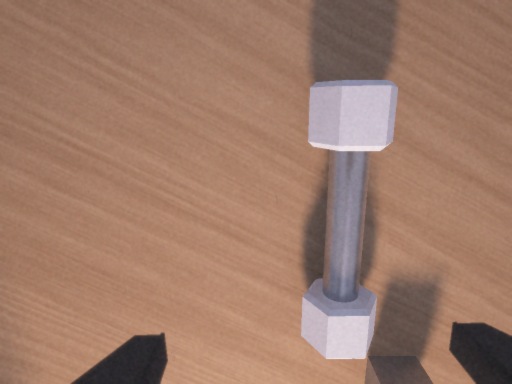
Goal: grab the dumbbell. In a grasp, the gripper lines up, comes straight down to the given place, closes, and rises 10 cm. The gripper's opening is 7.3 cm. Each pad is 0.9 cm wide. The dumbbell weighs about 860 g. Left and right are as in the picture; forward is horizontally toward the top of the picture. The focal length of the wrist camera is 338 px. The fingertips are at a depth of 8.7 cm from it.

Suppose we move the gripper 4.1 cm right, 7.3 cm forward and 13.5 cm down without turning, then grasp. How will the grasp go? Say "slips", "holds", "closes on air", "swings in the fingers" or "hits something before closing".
slips

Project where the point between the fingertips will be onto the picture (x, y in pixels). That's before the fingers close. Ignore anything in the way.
(346, 77)

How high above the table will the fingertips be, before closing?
1.9 cm
